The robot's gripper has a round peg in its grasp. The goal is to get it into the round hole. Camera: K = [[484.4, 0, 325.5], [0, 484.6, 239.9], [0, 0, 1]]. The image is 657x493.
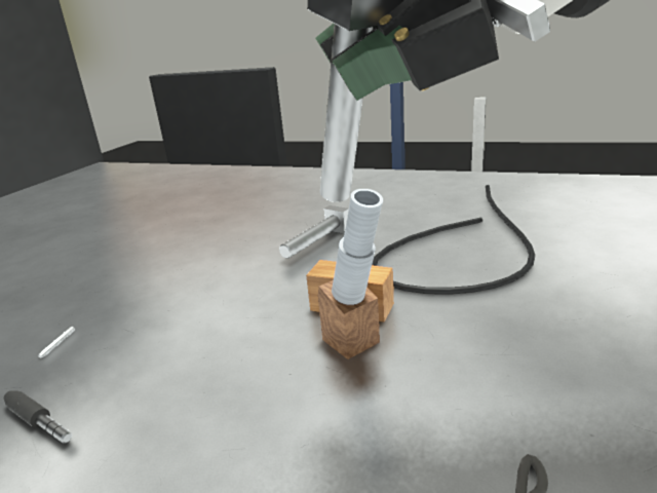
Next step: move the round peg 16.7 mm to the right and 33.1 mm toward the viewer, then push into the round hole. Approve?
Not yet. That move goes the wrong way. Shift the round peg 16.7 mm to the right and 33.1 mm away from the viewer. Then push it straight in.
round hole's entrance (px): (366, 197)
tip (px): (334, 194)
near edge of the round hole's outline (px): (366, 205)
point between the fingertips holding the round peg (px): (335, 68)
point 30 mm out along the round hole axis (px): (376, 150)
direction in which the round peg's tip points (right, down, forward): [-0.08, 0.75, 0.66]
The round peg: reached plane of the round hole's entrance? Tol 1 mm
no
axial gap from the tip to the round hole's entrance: 20.8 mm
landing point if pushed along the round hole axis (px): (329, 228)
